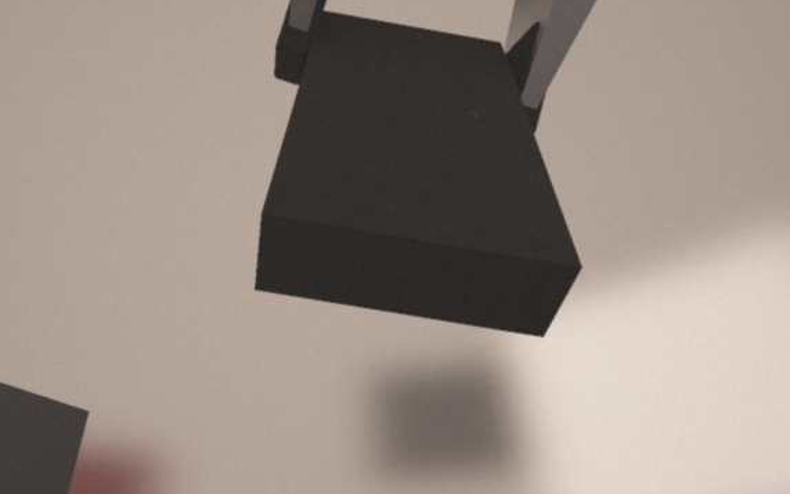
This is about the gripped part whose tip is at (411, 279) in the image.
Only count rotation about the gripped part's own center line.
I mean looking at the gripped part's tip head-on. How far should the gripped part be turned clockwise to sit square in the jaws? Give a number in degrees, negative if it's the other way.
8
